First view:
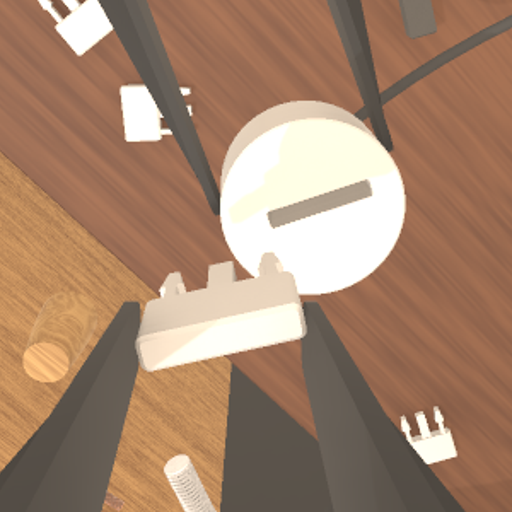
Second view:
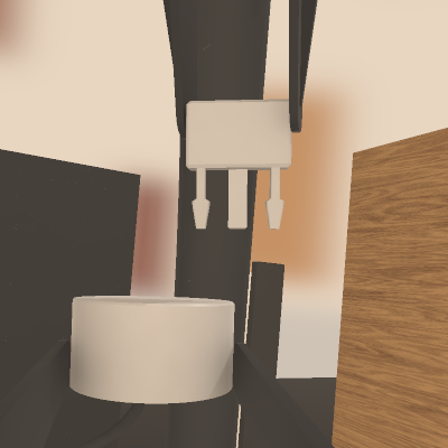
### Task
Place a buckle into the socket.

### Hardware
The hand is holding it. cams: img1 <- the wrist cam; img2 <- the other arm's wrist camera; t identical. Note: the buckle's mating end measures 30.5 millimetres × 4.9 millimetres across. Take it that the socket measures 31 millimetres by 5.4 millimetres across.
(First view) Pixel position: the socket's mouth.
(320, 204)
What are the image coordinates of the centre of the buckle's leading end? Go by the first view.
(222, 271)
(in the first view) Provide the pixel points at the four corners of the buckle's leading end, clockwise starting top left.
(167, 273), (273, 251), (277, 269), (172, 291)
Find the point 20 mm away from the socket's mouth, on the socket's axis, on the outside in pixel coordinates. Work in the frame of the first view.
(329, 228)
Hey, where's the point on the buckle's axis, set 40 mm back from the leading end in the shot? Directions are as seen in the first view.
(221, 335)
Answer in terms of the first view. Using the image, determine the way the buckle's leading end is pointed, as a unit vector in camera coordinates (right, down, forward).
[-0.07, -0.22, 0.97]
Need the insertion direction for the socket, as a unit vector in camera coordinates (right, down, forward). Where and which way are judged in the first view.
[-0.07, -0.29, 0.95]
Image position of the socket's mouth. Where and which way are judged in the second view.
(147, 299)
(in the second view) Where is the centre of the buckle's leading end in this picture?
(237, 228)
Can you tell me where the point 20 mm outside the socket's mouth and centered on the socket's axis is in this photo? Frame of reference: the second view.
(149, 239)
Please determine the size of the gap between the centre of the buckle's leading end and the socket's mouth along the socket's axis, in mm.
24.5 mm
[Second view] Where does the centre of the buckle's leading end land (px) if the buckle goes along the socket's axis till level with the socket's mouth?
(235, 301)
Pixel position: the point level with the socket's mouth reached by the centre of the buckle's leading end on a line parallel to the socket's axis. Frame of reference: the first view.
(223, 237)
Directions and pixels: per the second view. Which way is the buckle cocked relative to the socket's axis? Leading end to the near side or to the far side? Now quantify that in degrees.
Far side, 4°
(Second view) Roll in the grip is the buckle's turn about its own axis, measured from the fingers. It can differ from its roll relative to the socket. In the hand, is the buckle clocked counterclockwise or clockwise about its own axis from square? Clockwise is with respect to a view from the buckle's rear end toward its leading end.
Counterclockwise
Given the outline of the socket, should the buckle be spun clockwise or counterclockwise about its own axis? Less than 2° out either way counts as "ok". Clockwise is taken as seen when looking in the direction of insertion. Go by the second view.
Counterclockwise
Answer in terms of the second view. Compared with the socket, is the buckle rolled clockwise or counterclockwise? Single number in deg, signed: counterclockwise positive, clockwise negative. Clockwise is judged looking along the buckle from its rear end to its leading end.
-7
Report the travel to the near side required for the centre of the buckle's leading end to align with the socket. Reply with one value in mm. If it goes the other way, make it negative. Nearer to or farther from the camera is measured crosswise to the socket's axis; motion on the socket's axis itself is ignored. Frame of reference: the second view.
1.6
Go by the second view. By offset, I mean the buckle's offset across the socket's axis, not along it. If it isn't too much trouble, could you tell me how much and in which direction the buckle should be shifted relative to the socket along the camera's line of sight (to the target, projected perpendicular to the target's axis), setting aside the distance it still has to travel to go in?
1.6 mm toward the camera
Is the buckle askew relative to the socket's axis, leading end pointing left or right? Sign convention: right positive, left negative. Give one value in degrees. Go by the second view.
1
